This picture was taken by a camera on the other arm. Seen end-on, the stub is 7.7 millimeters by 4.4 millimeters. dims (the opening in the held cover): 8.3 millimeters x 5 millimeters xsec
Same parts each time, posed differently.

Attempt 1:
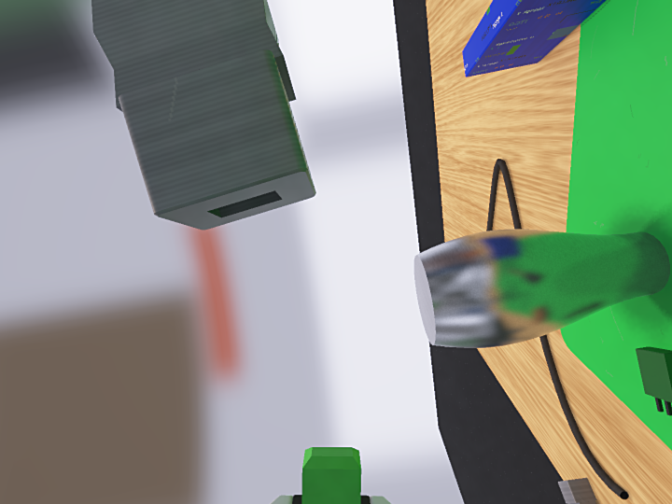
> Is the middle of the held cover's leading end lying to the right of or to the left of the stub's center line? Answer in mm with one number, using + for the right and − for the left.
-11.1
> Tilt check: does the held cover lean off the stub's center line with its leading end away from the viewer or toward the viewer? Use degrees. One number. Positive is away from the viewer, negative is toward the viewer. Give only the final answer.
-7
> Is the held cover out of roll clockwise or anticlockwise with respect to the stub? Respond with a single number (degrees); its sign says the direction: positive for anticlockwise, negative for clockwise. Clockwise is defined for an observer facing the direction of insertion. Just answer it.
-1
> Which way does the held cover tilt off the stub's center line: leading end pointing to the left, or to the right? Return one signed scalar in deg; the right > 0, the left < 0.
17
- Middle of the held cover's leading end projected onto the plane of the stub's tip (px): (248, 455)
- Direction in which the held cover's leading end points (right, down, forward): [0.29, 0.96, 0.01]

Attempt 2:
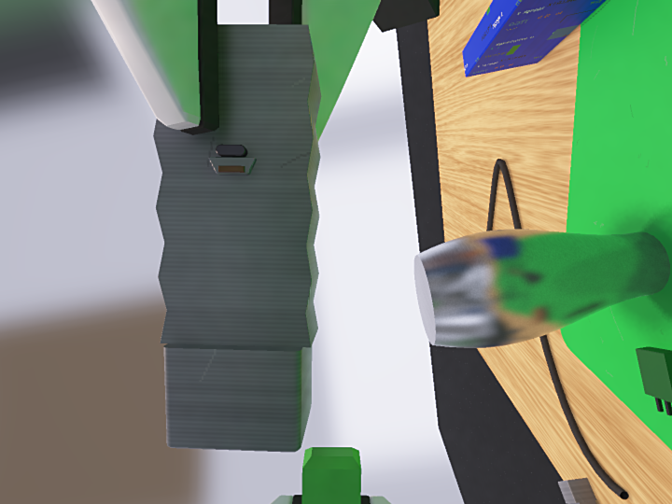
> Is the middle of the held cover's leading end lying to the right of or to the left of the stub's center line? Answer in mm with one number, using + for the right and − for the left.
-11.7
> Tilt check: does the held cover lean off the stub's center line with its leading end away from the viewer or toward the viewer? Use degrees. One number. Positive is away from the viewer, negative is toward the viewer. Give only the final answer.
0
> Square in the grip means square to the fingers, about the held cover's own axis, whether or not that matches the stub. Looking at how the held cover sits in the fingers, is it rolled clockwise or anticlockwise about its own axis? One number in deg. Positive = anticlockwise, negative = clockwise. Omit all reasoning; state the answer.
28
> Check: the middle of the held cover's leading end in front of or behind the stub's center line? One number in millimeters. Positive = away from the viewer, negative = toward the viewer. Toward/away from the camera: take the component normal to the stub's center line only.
4.6
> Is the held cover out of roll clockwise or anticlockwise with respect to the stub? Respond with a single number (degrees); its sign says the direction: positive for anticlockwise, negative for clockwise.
-3
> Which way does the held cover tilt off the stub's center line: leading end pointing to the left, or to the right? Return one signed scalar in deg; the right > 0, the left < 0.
0
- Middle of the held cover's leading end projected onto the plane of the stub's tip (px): (247, 438)
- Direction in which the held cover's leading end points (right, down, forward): [-0.02, 0.99, 0.10]

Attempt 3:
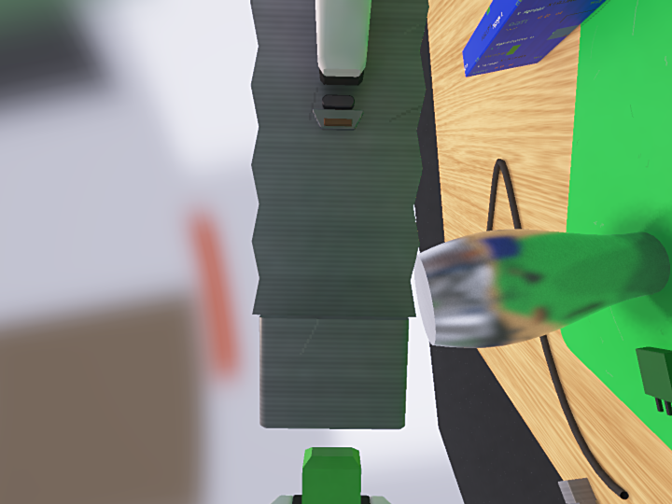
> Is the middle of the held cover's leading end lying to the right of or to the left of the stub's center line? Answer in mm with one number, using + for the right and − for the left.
0.0
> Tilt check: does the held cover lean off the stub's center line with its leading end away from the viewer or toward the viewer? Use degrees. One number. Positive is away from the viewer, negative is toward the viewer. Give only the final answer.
0
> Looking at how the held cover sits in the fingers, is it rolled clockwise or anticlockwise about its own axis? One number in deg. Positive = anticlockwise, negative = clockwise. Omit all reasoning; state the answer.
0
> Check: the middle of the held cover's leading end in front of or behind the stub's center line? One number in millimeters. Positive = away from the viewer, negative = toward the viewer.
0.0
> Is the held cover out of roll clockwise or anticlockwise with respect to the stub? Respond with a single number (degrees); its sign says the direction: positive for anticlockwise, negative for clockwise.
0
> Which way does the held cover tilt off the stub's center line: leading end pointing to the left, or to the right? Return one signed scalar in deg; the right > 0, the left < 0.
0
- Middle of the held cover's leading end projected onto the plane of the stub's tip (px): (332, 451)
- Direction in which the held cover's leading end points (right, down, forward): [-0.02, 0.99, 0.10]

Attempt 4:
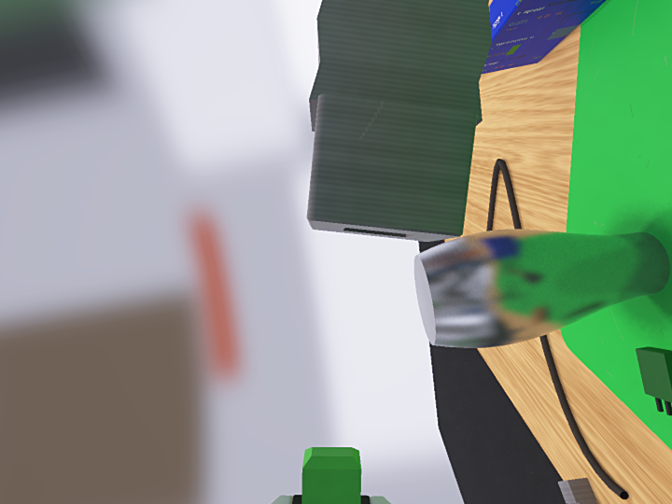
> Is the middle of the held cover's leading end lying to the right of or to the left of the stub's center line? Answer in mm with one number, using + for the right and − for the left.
5.2
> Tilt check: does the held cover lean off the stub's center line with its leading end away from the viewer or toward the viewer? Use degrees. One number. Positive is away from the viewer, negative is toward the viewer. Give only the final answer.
-3
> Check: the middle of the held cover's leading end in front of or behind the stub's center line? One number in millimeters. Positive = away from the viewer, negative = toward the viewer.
-0.8
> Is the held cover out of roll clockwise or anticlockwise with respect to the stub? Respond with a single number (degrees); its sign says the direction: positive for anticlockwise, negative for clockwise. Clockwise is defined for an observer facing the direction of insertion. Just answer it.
2
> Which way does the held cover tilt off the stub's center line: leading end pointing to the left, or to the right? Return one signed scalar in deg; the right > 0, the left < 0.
-5
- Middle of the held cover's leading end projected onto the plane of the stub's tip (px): (370, 456)
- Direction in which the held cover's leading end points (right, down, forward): [-0.10, 0.99, 0.06]

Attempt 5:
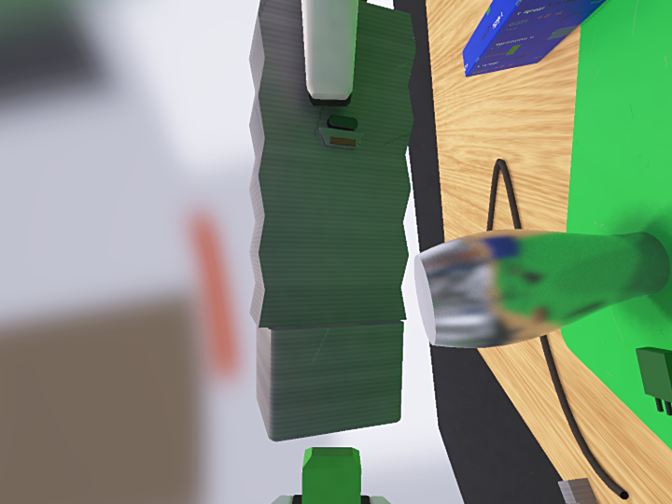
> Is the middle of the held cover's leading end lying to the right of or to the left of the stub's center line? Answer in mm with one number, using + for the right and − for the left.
-1.2
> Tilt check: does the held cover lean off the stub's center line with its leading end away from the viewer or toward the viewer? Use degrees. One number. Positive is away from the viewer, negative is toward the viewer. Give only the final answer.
-1
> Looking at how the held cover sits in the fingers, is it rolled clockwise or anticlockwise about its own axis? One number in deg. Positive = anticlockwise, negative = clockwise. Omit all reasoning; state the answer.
19
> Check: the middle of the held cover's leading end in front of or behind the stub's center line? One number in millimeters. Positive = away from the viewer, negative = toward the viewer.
1.5
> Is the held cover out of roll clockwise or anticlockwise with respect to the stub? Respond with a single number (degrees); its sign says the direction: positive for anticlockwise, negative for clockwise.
19
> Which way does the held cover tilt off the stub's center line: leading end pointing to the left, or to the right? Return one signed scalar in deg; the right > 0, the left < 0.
0
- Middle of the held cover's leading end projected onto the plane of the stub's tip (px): (323, 445)
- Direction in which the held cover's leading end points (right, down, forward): [-0.02, 1.00, 0.08]

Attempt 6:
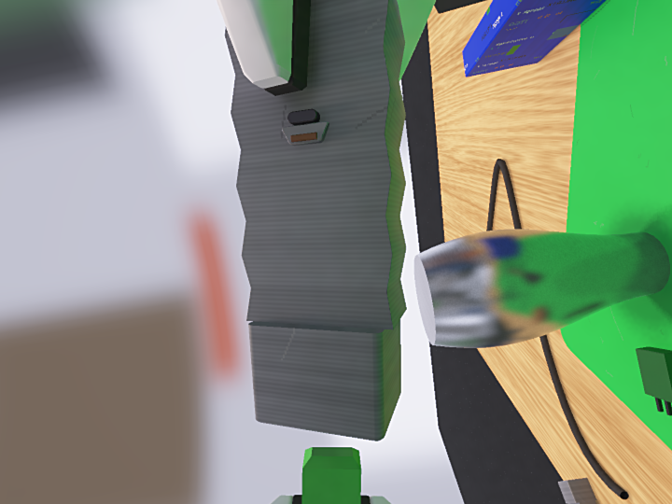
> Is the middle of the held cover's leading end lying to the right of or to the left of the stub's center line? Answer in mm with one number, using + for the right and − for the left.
0.0
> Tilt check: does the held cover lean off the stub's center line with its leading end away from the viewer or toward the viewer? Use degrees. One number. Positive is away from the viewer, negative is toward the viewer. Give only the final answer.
3
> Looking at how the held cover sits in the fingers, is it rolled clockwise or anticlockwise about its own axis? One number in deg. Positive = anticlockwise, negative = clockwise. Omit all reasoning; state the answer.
13
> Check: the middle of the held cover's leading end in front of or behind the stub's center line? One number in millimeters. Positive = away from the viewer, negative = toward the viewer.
1.8
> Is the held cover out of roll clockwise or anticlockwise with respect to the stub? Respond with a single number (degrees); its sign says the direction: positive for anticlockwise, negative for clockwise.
-20
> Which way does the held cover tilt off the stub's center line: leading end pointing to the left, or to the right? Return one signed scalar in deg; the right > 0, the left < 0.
3
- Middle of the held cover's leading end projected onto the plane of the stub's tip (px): (332, 444)
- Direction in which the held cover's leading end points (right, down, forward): [0.03, 0.99, 0.15]
